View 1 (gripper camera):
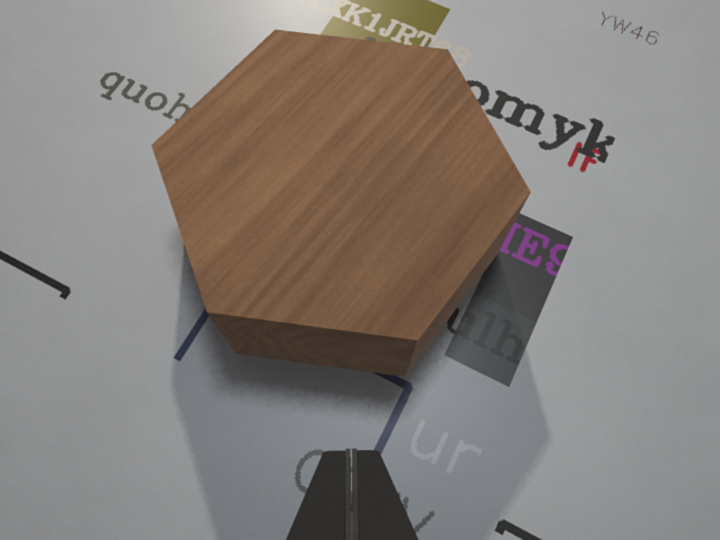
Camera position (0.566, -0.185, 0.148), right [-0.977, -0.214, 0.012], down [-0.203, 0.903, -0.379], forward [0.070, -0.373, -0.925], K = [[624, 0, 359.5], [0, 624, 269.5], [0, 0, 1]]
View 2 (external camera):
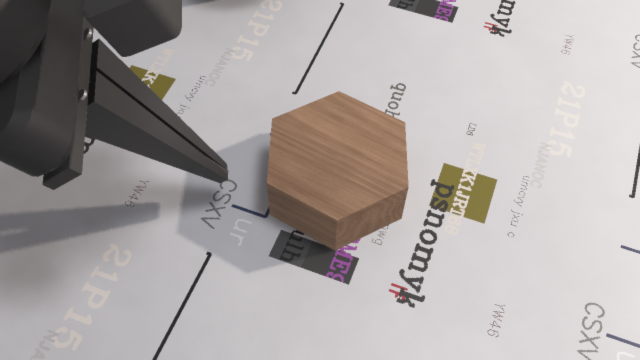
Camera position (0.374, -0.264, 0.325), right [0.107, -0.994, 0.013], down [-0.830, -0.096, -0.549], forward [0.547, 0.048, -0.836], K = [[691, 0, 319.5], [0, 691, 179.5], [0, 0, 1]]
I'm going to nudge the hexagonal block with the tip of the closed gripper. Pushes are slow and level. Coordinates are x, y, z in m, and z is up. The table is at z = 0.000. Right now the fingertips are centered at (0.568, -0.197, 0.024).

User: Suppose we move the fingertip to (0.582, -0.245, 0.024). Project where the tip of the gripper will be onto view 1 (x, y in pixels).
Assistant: (337, 224)

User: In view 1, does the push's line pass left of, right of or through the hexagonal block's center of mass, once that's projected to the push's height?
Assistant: Through it

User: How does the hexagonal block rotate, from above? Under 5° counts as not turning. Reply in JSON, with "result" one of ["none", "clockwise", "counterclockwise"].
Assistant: {"result": "none"}

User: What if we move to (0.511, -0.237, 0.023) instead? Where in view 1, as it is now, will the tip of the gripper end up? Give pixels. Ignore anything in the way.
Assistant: (662, 325)

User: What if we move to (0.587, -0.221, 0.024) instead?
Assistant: (291, 321)
